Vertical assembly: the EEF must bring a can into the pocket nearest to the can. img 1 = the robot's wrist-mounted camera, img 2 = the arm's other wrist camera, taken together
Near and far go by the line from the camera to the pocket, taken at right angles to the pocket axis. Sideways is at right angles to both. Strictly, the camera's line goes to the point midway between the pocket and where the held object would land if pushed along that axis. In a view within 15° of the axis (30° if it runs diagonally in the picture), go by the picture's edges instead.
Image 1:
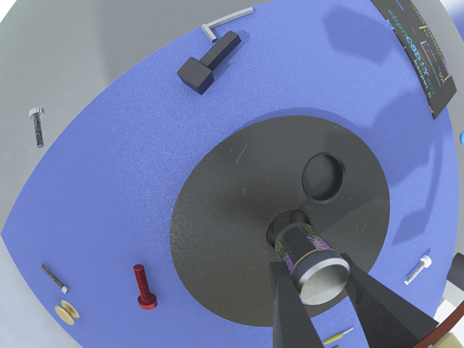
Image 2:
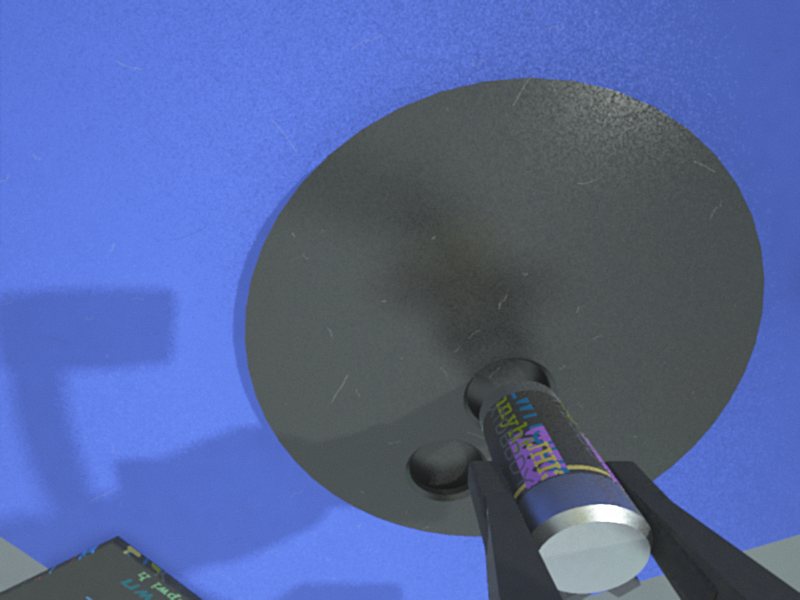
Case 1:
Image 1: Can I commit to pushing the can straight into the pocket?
Yes. It's lined up and straight, so guide it straight in.
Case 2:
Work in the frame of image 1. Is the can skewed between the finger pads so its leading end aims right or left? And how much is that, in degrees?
1° left
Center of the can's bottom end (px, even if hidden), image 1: [294, 240]
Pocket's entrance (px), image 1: [291, 233]
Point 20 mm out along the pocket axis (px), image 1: [300, 246]
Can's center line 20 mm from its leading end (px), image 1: [305, 255]
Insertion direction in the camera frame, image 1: [-0.01, -0.12, 0.99]
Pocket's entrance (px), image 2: [509, 398]
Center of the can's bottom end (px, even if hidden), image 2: [517, 410]
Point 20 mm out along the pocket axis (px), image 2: [528, 435]
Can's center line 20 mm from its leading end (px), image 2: [539, 453]
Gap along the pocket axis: 8.9 mm
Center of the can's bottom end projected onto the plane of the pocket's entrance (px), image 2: [510, 395]
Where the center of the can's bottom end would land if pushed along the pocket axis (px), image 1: [291, 235]
